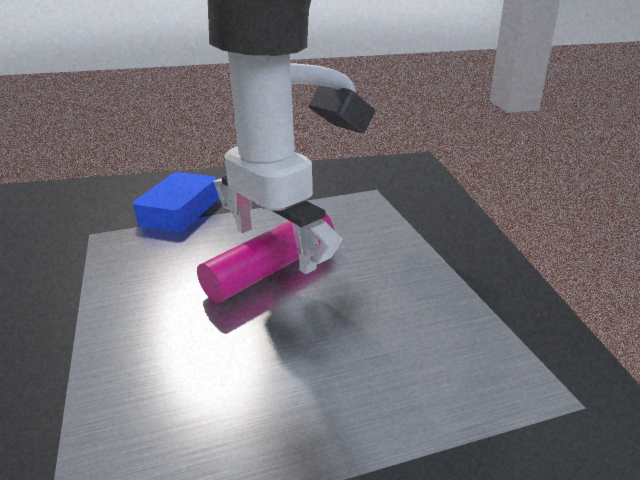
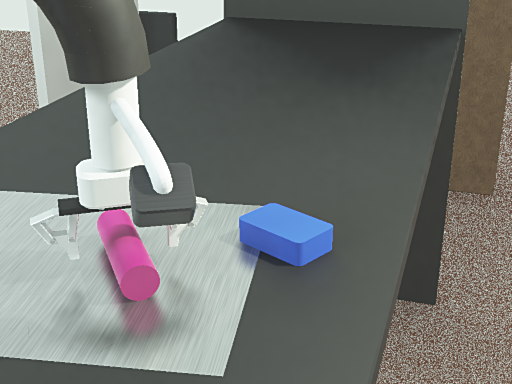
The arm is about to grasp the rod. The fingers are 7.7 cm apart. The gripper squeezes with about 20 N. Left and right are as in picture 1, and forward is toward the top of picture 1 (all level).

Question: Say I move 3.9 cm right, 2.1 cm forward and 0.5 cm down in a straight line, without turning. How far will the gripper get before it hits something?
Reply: All the way
